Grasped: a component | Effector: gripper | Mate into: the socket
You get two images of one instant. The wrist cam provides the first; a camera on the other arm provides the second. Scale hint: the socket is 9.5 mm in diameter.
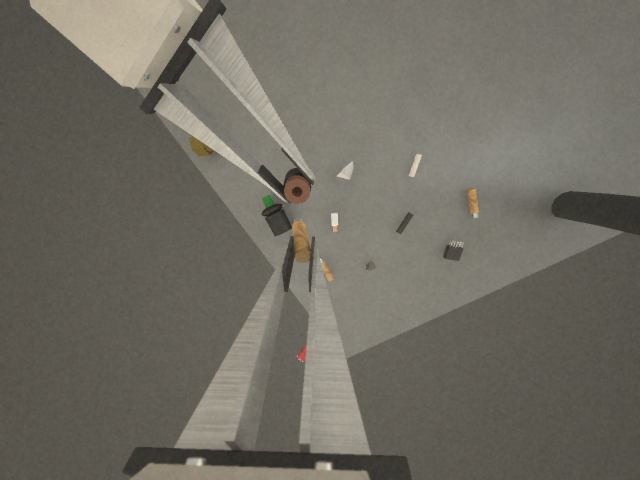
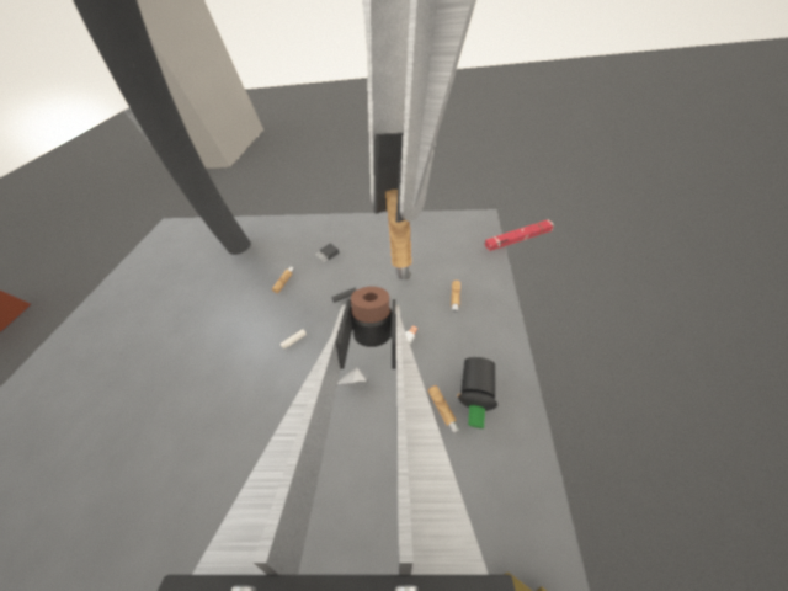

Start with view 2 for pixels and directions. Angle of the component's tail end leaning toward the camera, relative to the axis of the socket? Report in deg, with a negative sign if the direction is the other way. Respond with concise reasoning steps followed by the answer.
If it were straight, the component would be seen about 59° from end-on
It's seen about 63° from end-on
Its tail end leans 63 - 59 = 4° away from the camera, so its tip points toward the camera
Final answer: -4
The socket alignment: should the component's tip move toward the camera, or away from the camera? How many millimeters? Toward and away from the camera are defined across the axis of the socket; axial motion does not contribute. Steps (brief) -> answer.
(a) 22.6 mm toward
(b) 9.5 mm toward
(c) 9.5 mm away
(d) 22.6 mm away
View 2: tip at (402, 276), socket at (370, 296)
View 1: tip at (298, 222), socket at (297, 191)
Let g be the gap along the axis, d the offset away from view 2's camera, and s the offset to the right in view 2
s ≈ 20.9 mm
In view 2 it looks 12.3 mm out along the axis: 0.82 g + 0.57 d - 0.05 s = 12.3
In view 1 it looks 2.7 mm across the axis (right is positive): 0.74 d - 0.67 s = 2.7
Solving: g = 0.6 mm, d = 22.6 mm
Final answer: a
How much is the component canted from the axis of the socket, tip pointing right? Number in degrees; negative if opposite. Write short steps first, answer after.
Tip at (402, 276)
50 mm back along its center line: (397, 199)
If it were straight, that would be at (404, 200)
The difference has a component of 6.2 px left
At about 1.74 px/mm, that's 6.2 / 1.74 = 3.6 mm
Its tail end leans asin(3.6 / 50) = 4° that way, so its tip points right
Final answer: 4
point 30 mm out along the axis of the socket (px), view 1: (296, 206)
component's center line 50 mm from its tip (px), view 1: (302, 253)
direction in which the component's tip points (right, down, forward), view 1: [-0.16, -0.56, 0.81]
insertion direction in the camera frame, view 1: [-0.07, -0.57, 0.82]
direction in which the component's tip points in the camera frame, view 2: [0.07, 0.85, 0.52]
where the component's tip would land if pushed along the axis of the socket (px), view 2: (402, 277)
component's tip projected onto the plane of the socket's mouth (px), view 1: (298, 221)
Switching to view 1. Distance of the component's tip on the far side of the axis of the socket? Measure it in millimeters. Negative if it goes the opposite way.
30.7
